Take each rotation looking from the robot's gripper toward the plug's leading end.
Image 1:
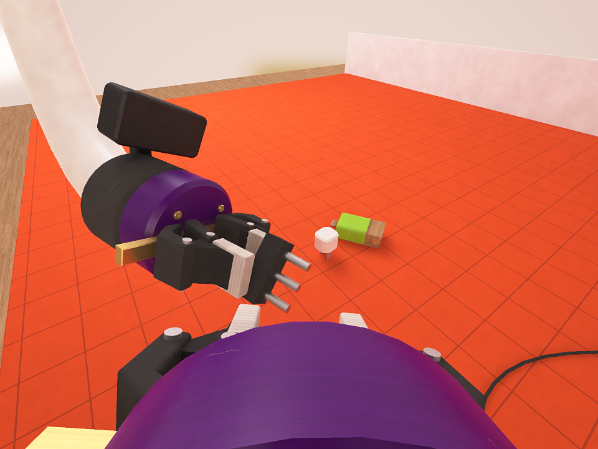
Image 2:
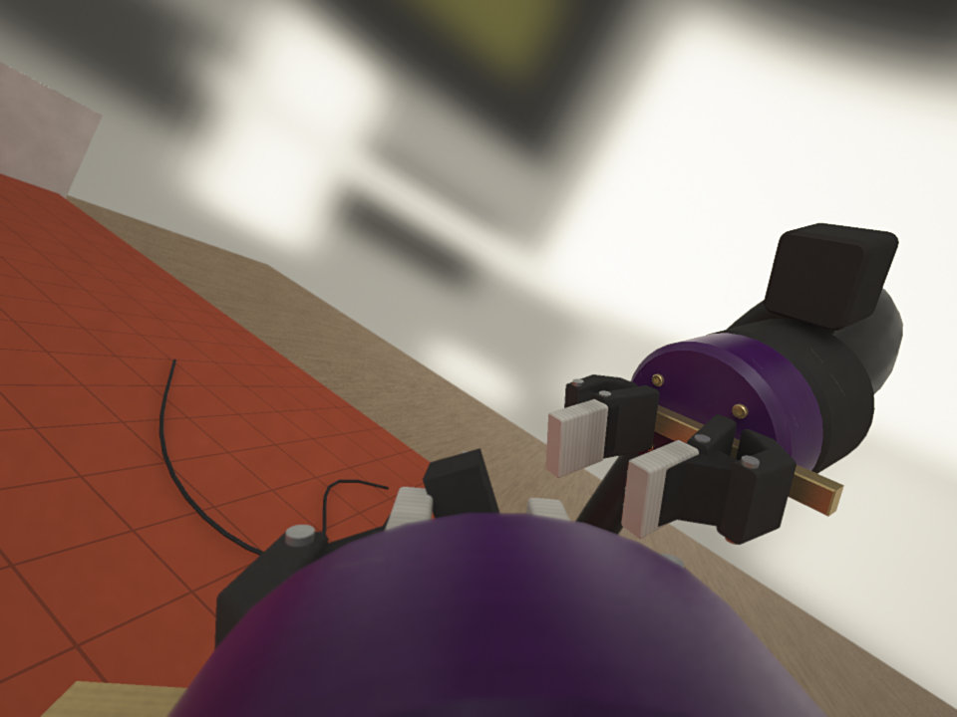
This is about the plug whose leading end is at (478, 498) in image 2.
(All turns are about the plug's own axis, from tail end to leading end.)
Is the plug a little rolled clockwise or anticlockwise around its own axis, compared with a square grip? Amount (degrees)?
22 deg anticlockwise
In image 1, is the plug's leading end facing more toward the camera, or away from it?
Toward
